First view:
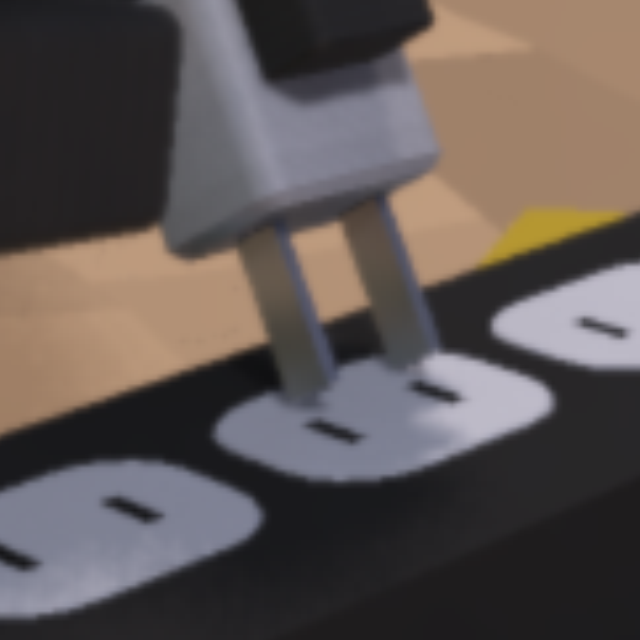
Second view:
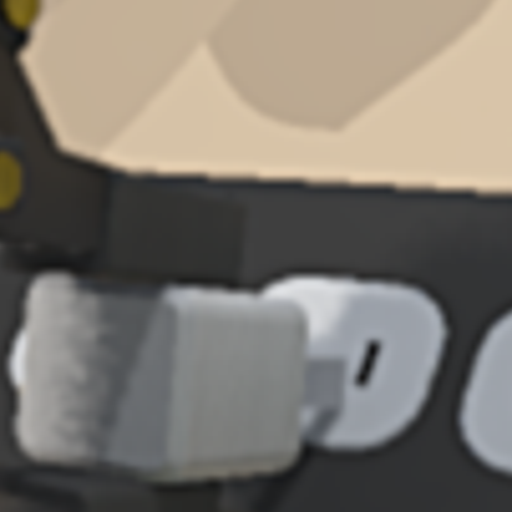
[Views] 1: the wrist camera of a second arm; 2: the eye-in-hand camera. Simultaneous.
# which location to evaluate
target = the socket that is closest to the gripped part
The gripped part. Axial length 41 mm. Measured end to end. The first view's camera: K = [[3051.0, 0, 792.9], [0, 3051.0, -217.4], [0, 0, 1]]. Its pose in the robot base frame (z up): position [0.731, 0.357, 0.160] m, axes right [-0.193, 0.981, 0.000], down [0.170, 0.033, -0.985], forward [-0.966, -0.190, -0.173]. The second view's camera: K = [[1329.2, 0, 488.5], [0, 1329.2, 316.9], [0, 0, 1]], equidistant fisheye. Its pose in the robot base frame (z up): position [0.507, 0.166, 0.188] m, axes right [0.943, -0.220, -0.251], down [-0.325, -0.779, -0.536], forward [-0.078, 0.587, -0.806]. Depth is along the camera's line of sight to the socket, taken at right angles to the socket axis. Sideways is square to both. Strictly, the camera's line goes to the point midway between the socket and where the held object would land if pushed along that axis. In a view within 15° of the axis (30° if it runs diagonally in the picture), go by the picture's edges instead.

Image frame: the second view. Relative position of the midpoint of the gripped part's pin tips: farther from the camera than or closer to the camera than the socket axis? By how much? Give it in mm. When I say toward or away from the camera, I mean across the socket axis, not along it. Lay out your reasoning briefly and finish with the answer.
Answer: The second view: lower end at (299, 376), socket at (324, 358)
The first view: lower end at (368, 378), socket at (385, 411)
Let g be the gap along the axis, d the offset away from the second view's camera, and s the offset to the right in the second view
s ≈ -4.0 mm
In the second view it looks -0.1 mm out along the axis: 0.62 g + 0.78 d + 0.01 s = -0.1
In the first view it looks 3.1 mm out along the axis: 0.93 g + 0.01 d - 0.36 s = 3.1
Solving: g = 1.8 mm, d = -1.5 mm
So: closer, 1.5 mm
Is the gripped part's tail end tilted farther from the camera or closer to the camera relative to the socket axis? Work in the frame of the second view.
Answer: closer
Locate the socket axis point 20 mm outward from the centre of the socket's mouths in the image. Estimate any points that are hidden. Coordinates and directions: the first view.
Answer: (380, 206)
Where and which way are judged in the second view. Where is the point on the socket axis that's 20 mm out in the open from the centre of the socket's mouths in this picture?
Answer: (265, 271)
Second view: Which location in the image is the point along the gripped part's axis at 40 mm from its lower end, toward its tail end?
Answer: (100, 376)
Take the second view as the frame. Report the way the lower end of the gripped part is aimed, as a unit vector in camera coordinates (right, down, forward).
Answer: [0.39, 0.04, 0.92]
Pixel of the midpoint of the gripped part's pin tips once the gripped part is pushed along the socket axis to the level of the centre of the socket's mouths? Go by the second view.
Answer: (304, 383)
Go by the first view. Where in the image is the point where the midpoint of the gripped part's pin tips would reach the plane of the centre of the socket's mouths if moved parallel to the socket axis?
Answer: (368, 396)
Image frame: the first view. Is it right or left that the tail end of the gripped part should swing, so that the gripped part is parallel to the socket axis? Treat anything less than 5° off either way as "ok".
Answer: right
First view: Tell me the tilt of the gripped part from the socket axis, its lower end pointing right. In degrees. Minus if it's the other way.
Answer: 18
